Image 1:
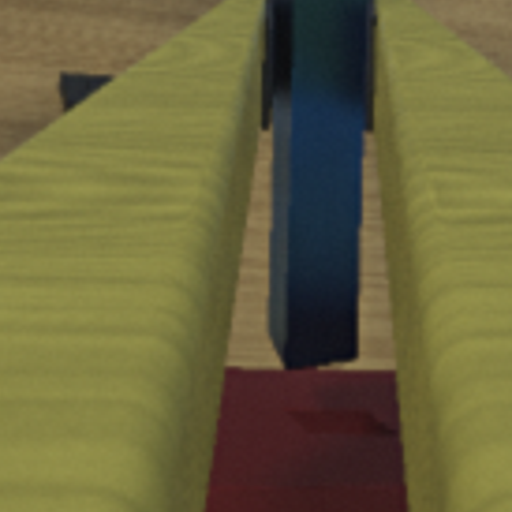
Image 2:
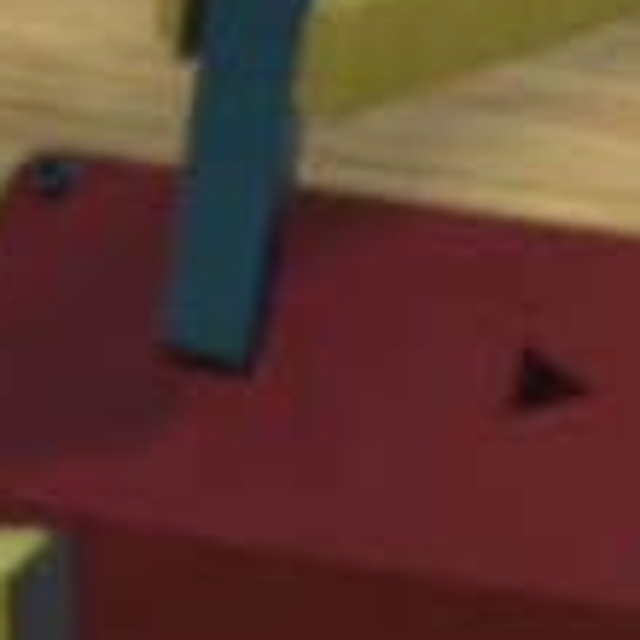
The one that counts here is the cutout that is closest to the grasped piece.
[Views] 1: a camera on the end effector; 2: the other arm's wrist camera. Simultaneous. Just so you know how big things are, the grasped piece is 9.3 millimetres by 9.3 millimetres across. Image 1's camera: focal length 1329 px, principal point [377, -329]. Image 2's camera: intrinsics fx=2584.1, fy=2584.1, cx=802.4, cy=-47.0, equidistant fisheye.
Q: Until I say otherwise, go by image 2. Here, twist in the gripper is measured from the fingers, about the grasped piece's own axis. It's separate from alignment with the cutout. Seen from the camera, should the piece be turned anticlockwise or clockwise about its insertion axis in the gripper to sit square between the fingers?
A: Clockwise

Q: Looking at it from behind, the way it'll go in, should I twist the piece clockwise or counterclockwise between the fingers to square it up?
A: clockwise

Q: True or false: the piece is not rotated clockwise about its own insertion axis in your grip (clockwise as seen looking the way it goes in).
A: True

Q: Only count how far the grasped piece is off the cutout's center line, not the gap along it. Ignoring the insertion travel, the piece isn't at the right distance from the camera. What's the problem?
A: It's too close to the camera.

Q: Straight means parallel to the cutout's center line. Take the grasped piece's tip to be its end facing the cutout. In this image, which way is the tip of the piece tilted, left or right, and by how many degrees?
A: Left, 14 degrees

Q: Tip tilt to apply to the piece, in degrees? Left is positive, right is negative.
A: -14°

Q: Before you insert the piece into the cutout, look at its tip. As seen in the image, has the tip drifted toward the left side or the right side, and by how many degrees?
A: The left side, 14 degrees

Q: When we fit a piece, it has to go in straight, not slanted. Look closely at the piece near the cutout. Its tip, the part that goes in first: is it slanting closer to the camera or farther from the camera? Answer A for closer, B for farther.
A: A

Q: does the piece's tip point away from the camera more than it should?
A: no
